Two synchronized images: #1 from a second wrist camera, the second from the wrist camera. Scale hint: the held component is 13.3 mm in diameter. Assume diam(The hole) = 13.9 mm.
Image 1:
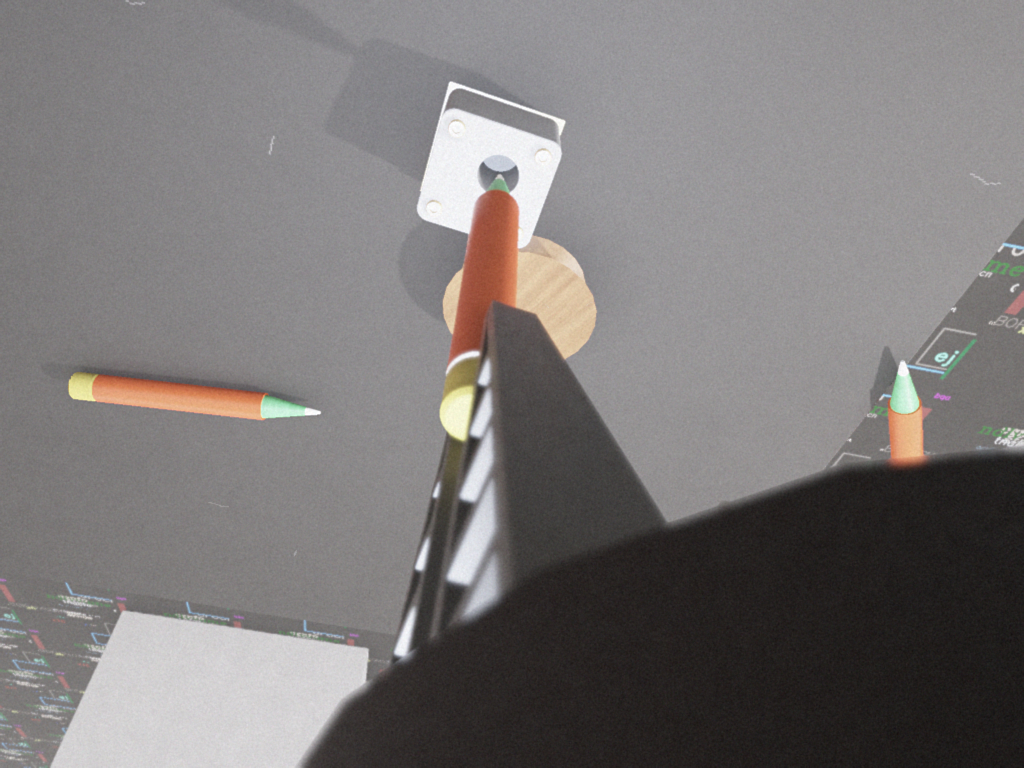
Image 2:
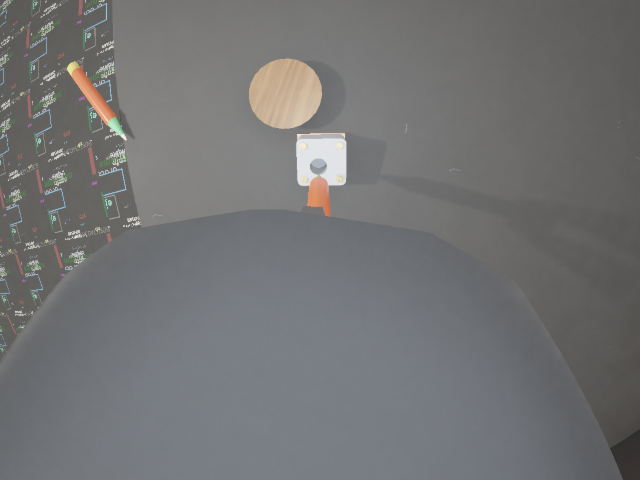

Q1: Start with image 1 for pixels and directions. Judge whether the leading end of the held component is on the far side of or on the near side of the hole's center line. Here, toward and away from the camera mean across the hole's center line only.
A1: Near side
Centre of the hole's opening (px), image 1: (498, 175)
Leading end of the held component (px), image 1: (499, 176)
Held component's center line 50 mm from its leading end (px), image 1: (492, 247)
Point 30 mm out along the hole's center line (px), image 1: (494, 213)
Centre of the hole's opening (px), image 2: (318, 166)
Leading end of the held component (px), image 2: (318, 175)
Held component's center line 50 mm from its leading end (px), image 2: (318, 196)
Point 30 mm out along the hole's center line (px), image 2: (318, 177)
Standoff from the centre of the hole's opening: 11 mm
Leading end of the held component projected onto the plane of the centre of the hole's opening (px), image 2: (318, 171)
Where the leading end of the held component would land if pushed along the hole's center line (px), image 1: (501, 163)
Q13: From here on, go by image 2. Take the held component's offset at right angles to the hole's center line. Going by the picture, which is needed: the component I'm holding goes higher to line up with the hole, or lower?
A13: higher
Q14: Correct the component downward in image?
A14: No
